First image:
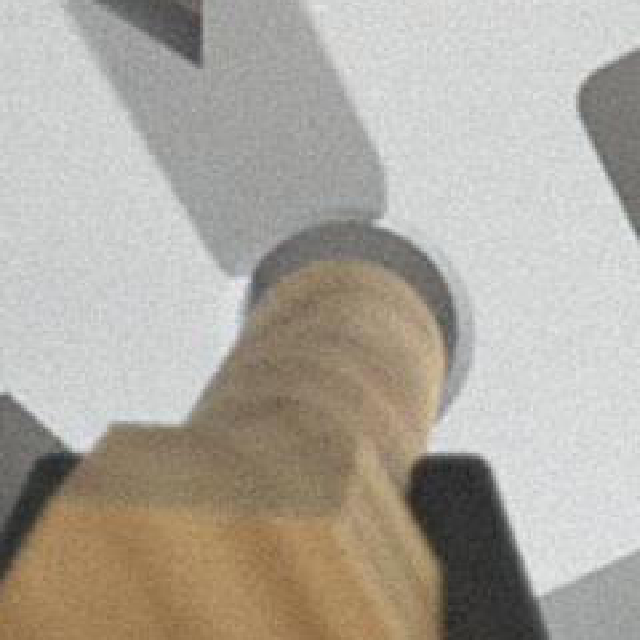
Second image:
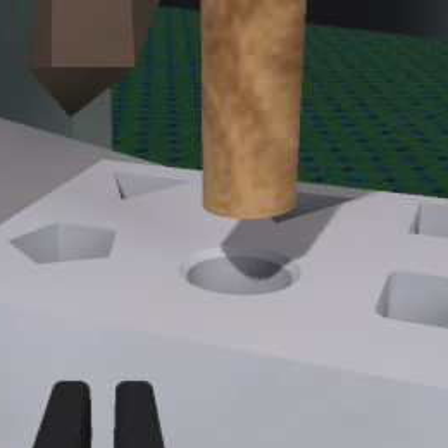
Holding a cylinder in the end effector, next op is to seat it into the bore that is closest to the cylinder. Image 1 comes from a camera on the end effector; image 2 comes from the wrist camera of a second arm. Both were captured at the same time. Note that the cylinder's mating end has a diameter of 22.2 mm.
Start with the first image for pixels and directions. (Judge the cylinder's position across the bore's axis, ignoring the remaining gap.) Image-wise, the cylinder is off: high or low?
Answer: High
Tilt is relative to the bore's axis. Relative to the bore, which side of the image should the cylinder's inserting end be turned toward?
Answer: Left
